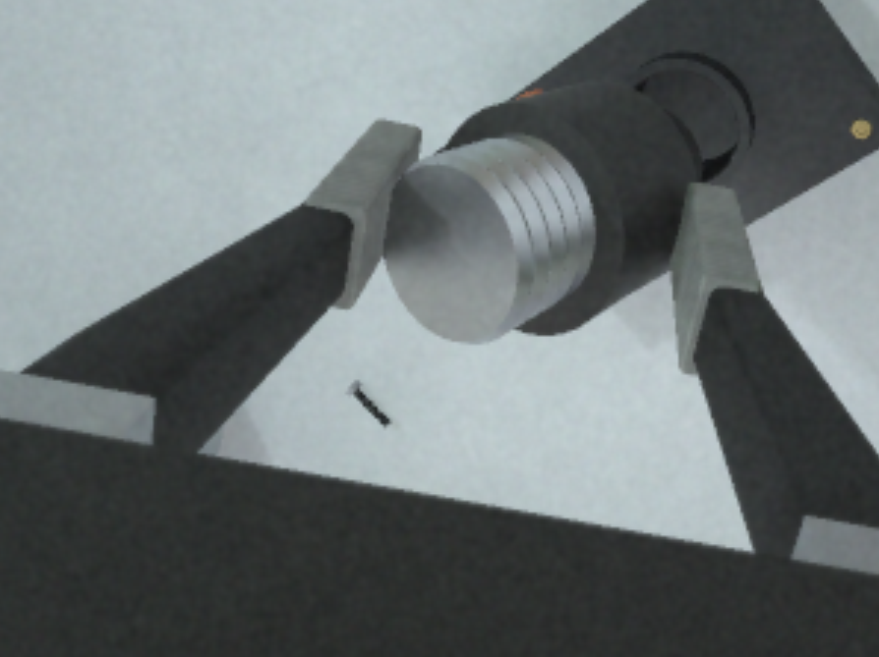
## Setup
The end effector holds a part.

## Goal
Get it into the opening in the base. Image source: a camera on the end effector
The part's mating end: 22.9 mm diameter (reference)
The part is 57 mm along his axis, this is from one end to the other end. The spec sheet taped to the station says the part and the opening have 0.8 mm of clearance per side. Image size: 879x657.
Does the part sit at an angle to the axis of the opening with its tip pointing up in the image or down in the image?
Down
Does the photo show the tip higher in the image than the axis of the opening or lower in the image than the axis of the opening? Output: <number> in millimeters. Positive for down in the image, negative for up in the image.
+3.2
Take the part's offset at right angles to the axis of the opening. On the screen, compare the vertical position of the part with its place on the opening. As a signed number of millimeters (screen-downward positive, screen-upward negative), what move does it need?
-3.2 mm
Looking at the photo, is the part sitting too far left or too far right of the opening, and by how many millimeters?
Too far left, 2.5 mm
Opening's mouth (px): (678, 128)
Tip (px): (651, 162)
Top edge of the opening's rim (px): (678, 71)
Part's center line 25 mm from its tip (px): (579, 194)
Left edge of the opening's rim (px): (621, 124)
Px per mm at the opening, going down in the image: 4.7
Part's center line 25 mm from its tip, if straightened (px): (615, 210)
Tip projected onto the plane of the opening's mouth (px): (666, 142)
